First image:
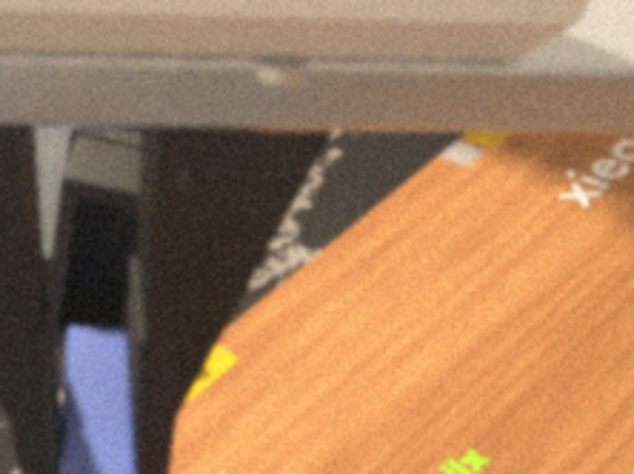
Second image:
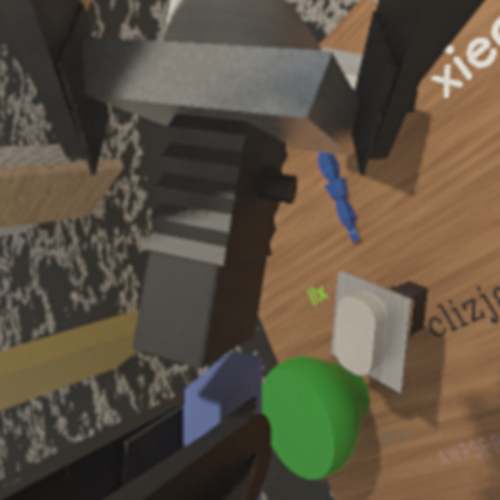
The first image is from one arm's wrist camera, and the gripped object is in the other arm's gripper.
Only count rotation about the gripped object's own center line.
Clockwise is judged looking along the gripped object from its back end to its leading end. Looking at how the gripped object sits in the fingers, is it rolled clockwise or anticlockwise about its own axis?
Clockwise
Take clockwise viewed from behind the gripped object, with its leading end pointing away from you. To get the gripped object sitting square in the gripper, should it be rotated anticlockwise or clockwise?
Anticlockwise
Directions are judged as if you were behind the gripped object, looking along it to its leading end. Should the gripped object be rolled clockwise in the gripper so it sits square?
No
